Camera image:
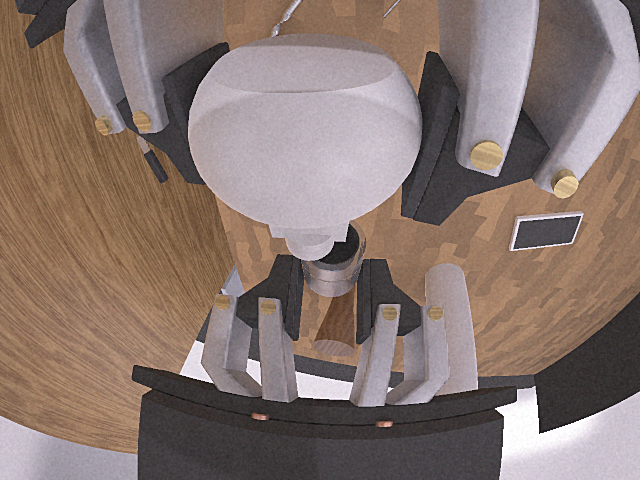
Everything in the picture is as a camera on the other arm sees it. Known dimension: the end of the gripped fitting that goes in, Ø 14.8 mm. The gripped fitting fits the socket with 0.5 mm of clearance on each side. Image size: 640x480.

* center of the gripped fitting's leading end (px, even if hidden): (310, 239)
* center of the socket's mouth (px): (332, 240)
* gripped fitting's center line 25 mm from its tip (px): (307, 184)
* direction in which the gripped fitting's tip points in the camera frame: [-0.01, 0.49, 0.87]
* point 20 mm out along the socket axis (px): (334, 197)
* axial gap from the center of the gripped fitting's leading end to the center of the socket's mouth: 1.9 mm
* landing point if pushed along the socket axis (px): (310, 242)
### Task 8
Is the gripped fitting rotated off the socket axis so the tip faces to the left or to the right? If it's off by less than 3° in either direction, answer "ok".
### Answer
ok
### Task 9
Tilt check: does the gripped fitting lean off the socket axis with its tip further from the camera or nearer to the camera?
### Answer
further
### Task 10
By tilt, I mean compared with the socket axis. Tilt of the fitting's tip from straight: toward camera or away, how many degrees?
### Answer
Away, 3°
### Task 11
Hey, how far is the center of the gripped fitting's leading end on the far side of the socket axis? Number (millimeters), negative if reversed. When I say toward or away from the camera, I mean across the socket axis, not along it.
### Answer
-0.9
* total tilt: 4°
